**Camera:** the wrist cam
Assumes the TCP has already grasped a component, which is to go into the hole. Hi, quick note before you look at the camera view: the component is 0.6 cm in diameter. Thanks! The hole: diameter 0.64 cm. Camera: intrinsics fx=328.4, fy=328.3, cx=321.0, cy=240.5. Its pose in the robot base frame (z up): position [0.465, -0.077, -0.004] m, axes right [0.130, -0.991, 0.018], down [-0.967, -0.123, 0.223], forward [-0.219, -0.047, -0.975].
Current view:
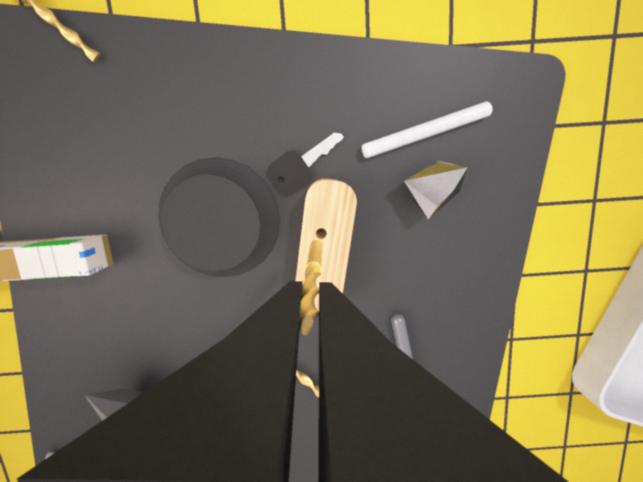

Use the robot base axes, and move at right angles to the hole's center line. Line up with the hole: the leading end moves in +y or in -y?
-y

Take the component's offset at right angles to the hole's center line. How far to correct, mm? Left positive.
-3 mm

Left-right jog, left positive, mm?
-3 mm

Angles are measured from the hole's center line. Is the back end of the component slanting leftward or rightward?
It slants leftward.

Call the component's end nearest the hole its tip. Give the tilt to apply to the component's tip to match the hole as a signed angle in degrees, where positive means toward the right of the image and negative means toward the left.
-2°

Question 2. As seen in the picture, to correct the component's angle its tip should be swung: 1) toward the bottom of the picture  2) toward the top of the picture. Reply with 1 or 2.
1

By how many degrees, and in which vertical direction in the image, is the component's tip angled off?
2° up

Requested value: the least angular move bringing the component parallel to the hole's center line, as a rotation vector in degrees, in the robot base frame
[2, 2, 0]

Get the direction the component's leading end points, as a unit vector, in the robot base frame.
[0.04, -0.03, -1.00]

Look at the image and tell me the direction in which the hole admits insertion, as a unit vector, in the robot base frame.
[0.00, 0.00, -1.00]
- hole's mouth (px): (321, 233)
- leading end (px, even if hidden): (316, 245)
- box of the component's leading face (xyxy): [311, 240, 321, 250]
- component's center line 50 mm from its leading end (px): (311, 287)
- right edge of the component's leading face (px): (321, 245)
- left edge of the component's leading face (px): (311, 245)
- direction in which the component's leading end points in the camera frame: [0.02, -0.26, 0.97]
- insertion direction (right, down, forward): [-0.02, -0.22, 0.97]

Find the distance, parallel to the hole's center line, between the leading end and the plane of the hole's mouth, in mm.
Hard to tell from nearly end-on: about 18 to 37 mm. A side view would settle it.
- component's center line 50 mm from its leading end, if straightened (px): (317, 282)
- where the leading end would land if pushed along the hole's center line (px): (316, 233)
